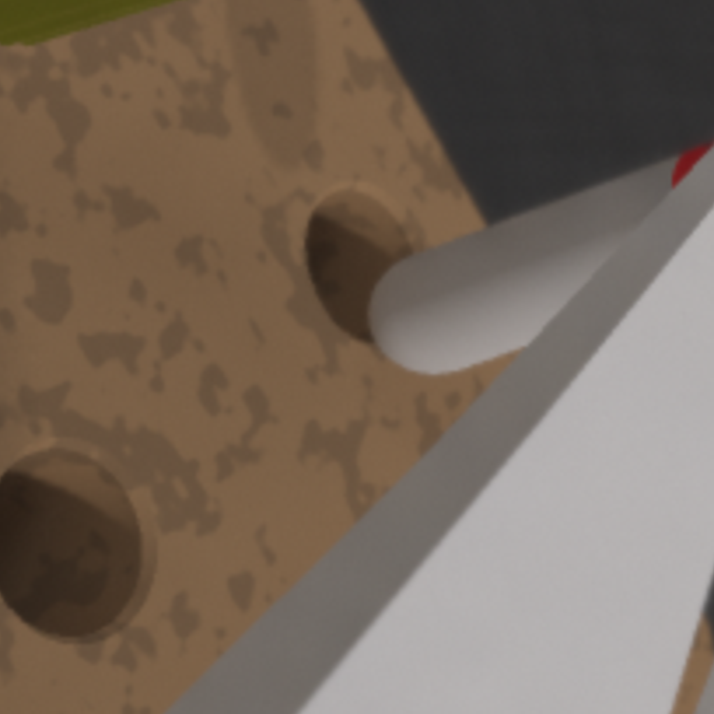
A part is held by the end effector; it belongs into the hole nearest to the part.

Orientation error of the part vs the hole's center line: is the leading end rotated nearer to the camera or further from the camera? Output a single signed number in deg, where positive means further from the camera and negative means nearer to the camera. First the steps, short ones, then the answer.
Leading end at [388, 329]
10 mm back along its center line: [501, 288]
If it were straight, that would be at [507, 297]
The difference has a component of 2.8 px nearer to the camera
At about 8.87 px/mm, that's 2.8 / 8.87 = 0.3 mm
Its back end leans asin(0.3 / 10) = 2° that way, so its leading end points further from the camera
Answer: 2
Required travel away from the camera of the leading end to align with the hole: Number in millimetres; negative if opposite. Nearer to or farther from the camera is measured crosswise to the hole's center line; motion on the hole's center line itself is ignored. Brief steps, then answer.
Leading end at [388, 329], hole at [369, 264]
Gap along the axis ≈ 6.9 mm
Pushed straight in, it lands at [308, 351]
Its miss has a component of 84.6 px nearer to the camera
Scale that way ≈ 9.36 px/mm
Offset = 84.6 / 9.36 = 9.0 mm
Answer: 9.0
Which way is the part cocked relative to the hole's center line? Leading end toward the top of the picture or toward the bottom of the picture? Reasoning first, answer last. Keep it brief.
Leading end at [388, 329]
10 mm back along its center line: [501, 288]
If it were straight, that would be at [507, 297]
The difference has a component of 10.5 px toward the top of the picture
At about 14.08 px/mm, that's 10.5 / 14.08 = 0.7 mm
Its back end leans asin(0.7 / 10) = 4° that way, so its leading end points toward the bottom of the picture
Answer: Down
